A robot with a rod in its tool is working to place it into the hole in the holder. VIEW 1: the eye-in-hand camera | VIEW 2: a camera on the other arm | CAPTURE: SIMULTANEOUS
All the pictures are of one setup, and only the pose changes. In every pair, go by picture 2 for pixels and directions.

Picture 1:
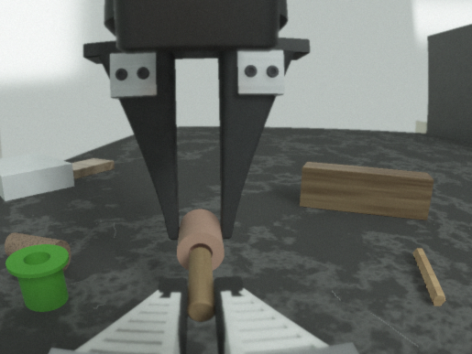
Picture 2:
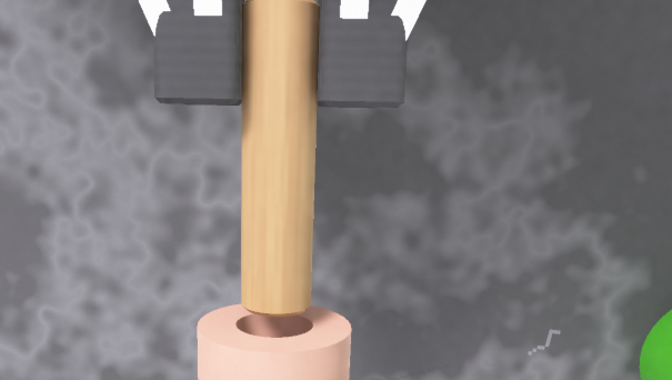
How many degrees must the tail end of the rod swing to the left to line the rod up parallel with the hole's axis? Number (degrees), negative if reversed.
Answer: 0.0
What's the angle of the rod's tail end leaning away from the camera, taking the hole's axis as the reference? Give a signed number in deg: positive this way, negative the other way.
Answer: 0.0
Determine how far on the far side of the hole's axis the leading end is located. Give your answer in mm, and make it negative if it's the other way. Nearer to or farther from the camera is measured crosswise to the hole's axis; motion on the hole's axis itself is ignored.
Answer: -0.1

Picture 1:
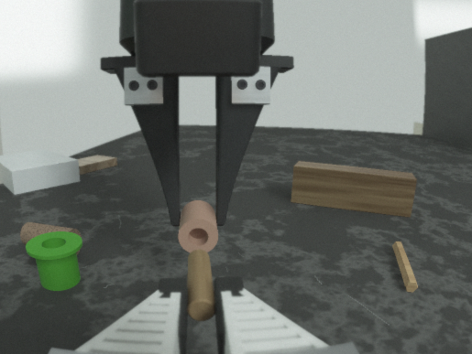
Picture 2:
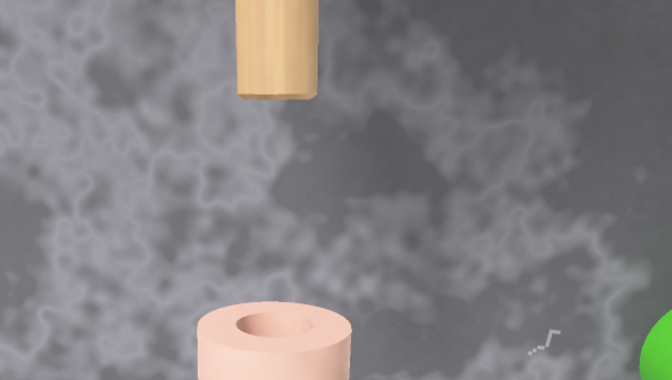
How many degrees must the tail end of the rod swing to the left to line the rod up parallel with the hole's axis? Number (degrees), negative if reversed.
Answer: -1.2
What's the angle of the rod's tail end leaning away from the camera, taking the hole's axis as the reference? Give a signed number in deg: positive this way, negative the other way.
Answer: -2.6
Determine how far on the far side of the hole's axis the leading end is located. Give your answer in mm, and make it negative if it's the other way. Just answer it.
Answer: -3.7

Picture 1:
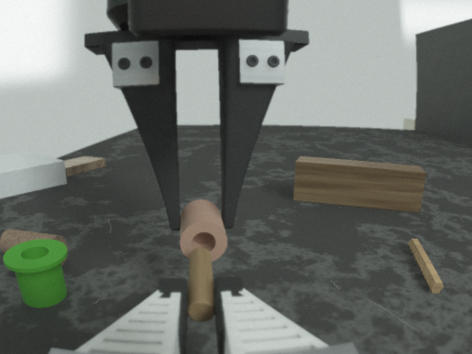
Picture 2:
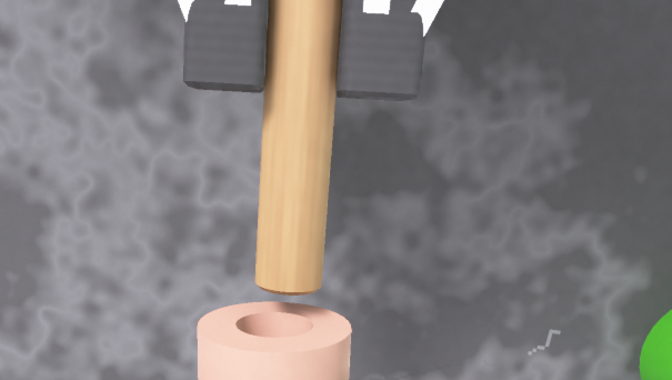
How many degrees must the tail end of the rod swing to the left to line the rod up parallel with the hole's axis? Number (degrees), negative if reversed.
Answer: 2.2
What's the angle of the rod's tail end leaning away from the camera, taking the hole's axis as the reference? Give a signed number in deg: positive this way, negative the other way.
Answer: -0.1
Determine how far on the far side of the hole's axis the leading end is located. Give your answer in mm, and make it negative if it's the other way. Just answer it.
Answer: 3.8

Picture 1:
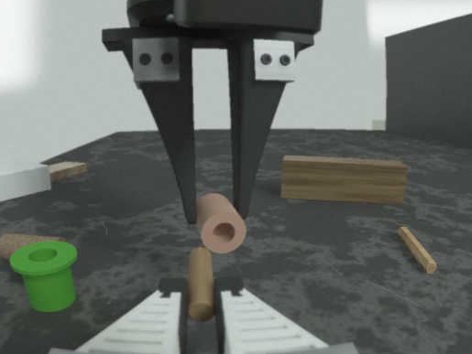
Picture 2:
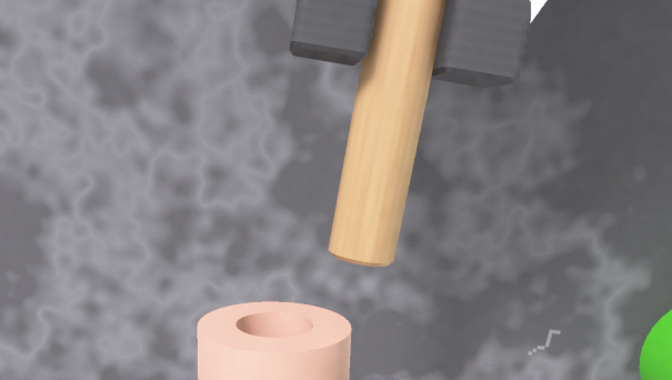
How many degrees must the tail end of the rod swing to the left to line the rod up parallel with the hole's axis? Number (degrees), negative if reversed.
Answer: 7.9
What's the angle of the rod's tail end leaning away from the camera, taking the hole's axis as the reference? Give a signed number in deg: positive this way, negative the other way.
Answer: 1.4
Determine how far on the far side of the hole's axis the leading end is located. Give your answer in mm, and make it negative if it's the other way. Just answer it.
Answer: 6.3
